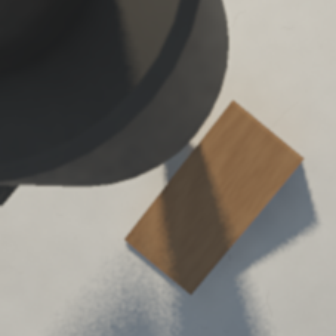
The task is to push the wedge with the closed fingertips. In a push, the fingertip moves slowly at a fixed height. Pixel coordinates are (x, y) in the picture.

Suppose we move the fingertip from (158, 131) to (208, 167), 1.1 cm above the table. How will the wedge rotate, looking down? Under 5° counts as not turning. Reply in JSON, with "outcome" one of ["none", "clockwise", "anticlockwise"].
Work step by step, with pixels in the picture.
In the picture, it goes mostly right.
The center of mass is at (226, 182).
The push's line passes through the center of mass.
Pushing right, through the center of mass, slides it with almost no turn.
Answer: {"outcome": "none"}
